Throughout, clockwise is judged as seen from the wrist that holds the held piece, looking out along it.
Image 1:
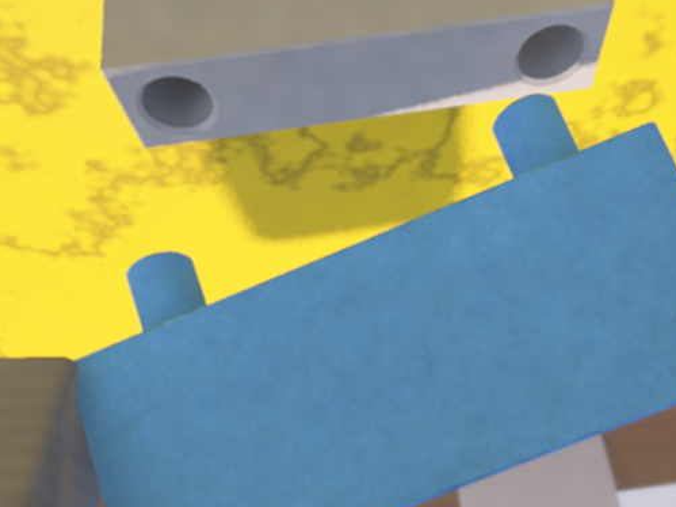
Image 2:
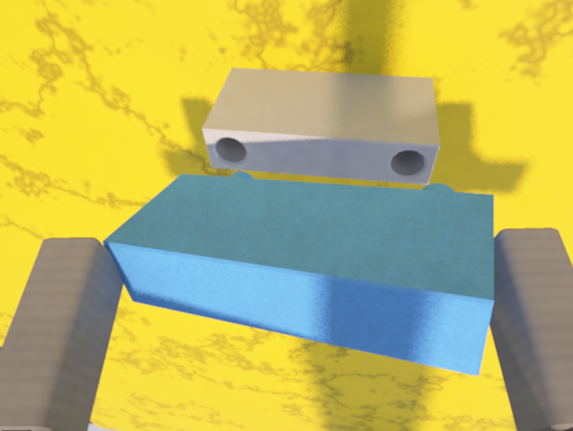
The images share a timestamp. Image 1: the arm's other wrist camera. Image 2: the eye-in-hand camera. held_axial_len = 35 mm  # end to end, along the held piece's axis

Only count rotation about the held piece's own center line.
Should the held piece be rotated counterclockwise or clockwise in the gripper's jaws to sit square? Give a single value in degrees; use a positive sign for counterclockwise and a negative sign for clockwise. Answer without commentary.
-6

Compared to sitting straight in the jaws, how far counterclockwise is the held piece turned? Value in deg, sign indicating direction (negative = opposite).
6
